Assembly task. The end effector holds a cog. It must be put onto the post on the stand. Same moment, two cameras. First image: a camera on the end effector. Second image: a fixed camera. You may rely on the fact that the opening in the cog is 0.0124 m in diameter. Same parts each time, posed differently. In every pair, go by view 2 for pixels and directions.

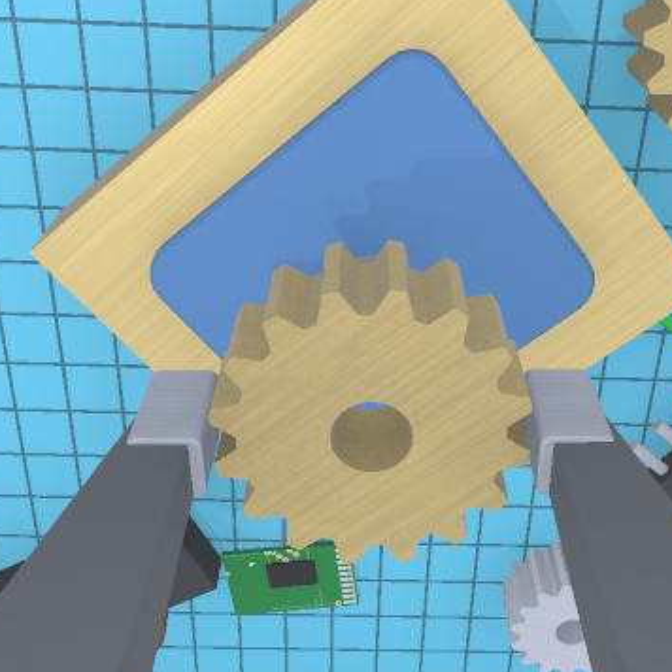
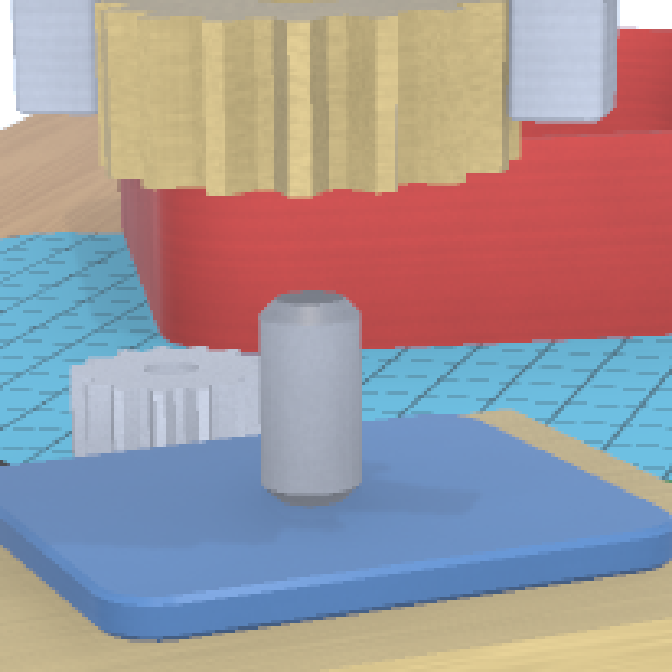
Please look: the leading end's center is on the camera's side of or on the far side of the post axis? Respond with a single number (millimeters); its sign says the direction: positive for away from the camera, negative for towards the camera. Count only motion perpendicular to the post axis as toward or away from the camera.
0.0

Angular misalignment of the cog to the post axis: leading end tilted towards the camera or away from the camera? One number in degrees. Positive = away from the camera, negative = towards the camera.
0

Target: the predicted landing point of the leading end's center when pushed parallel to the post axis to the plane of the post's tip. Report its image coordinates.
(309, 297)

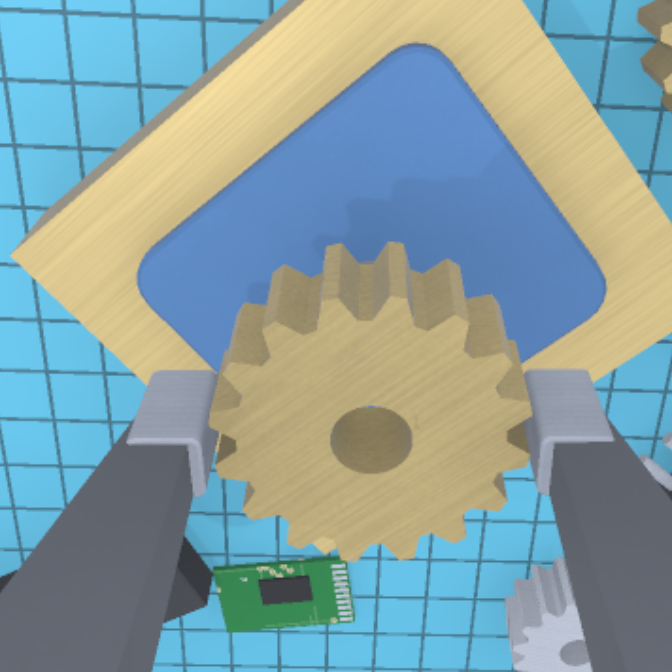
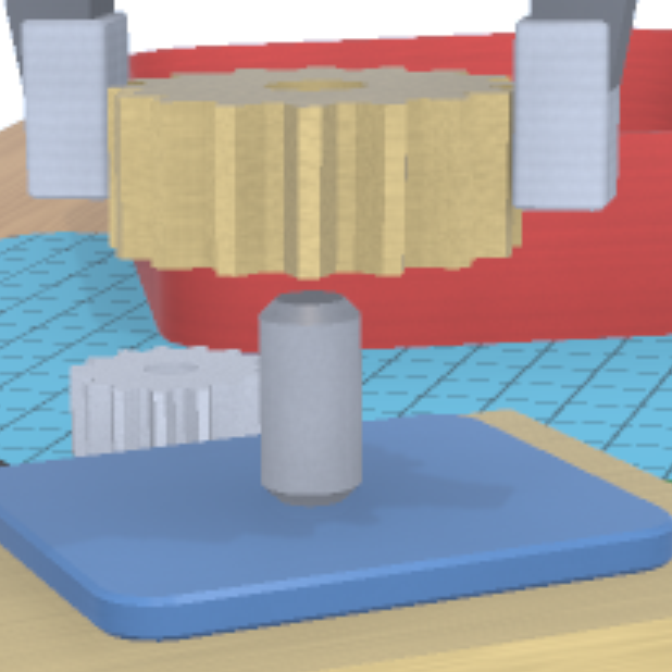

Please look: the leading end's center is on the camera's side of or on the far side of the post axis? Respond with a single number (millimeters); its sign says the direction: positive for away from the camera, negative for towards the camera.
2.8

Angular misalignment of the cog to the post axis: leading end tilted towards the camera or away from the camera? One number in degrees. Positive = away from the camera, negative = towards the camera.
-2

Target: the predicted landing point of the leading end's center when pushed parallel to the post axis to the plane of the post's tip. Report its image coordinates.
(315, 292)

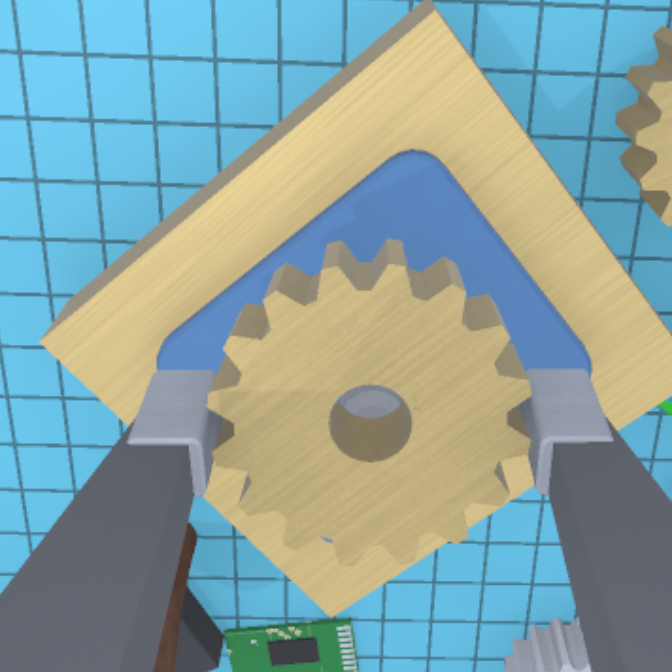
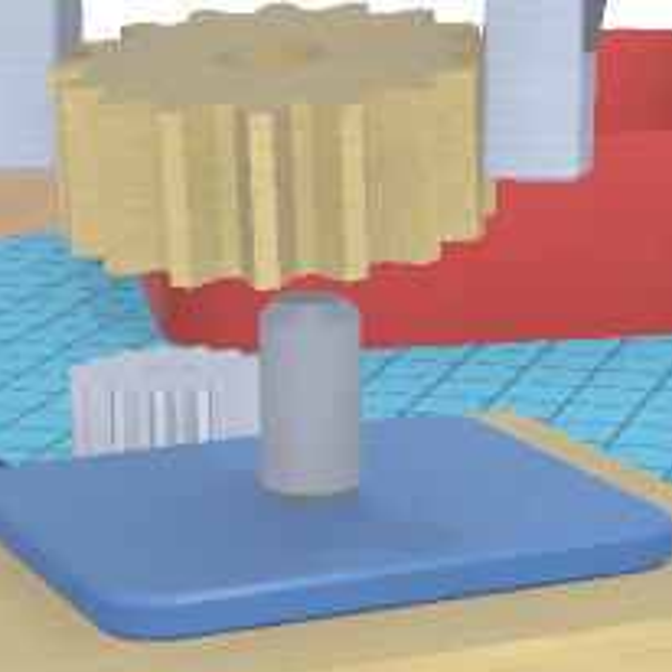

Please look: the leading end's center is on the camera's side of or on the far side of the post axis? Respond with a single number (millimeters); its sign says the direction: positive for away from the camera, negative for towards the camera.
-13.9

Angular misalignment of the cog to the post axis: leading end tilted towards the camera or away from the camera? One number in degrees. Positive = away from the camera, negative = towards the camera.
7

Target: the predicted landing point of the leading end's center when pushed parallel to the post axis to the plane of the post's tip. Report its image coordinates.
(279, 323)

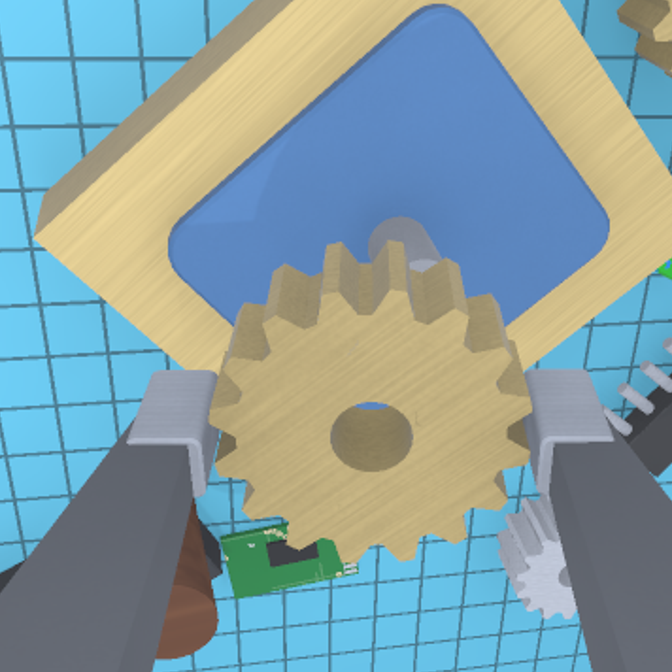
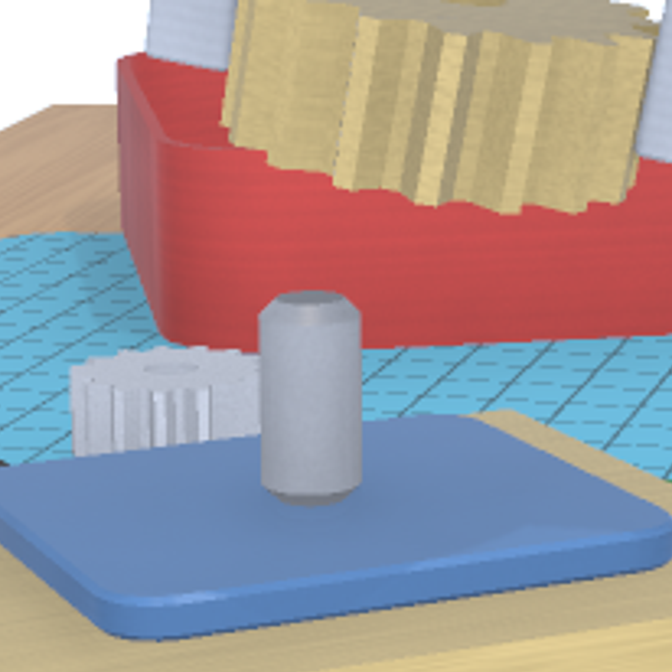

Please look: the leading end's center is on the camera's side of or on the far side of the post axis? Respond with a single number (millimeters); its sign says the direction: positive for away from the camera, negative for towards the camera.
2.9

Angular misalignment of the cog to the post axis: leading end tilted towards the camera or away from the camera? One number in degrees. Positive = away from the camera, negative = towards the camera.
4

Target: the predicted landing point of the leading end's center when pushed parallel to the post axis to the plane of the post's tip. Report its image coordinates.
(425, 290)
